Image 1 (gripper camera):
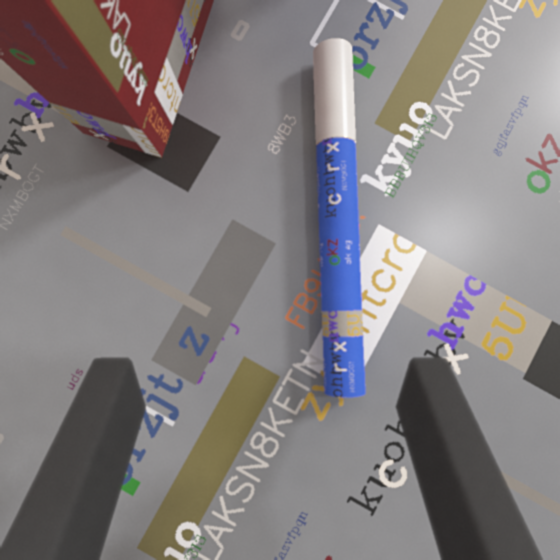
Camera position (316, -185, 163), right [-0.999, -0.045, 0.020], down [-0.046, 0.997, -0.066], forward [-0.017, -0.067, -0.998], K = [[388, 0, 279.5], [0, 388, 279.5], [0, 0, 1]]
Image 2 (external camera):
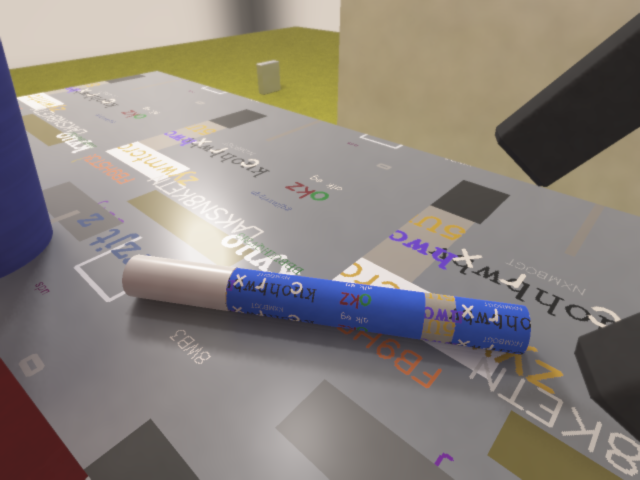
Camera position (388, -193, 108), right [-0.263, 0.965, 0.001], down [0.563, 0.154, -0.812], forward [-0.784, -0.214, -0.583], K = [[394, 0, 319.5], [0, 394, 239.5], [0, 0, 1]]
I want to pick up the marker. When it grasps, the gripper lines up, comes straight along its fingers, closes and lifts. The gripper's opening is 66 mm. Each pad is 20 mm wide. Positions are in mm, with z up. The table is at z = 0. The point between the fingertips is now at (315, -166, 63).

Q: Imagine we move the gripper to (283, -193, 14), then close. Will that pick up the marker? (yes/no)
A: yes

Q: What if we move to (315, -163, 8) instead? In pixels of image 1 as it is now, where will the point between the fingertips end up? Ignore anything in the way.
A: (271, 360)

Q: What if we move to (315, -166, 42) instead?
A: (269, 367)

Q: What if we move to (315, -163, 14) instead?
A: (271, 363)

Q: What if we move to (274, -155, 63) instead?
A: (428, 430)
